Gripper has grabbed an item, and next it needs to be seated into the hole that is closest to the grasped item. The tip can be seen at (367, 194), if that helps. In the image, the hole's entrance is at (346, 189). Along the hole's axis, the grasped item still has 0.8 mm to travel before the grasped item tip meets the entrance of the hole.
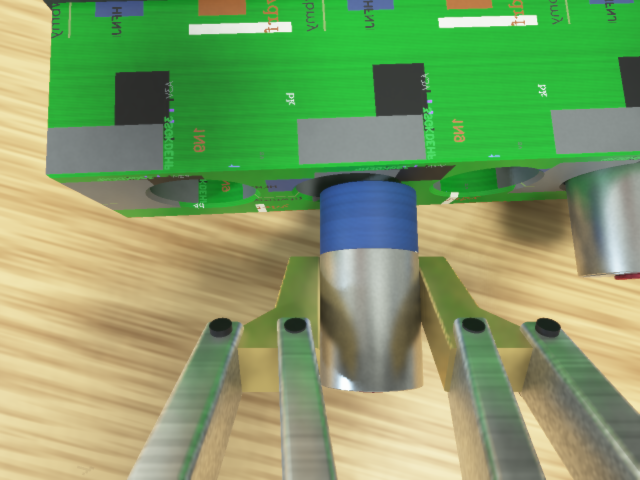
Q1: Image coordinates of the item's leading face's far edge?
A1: (367, 205)
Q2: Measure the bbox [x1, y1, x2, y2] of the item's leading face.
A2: [320, 179, 415, 205]
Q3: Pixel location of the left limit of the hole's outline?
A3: (296, 193)
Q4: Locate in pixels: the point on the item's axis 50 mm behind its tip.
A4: (371, 384)
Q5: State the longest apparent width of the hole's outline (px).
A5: 101 px
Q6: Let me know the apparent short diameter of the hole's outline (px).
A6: 26 px
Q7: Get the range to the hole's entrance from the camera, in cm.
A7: 12.1 cm
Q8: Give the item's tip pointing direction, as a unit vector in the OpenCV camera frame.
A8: [0.00, -0.98, 0.17]
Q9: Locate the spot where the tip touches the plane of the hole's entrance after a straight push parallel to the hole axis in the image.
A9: (367, 191)
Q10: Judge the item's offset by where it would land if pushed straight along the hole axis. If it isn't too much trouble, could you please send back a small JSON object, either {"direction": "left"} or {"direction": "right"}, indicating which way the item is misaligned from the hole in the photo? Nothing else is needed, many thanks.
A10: {"direction": "right"}
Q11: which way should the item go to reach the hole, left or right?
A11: left
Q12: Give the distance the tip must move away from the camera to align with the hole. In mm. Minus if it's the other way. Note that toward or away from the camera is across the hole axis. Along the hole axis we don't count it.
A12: -3.5
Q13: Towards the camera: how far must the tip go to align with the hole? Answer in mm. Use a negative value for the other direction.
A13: 3.5
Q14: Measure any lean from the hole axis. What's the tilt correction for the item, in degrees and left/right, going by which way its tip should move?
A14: 3° left
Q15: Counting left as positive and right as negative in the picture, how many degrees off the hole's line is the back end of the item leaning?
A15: 3°
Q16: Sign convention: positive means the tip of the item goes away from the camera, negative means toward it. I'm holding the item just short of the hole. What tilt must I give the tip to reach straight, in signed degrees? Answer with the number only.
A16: -2
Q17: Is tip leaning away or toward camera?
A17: away
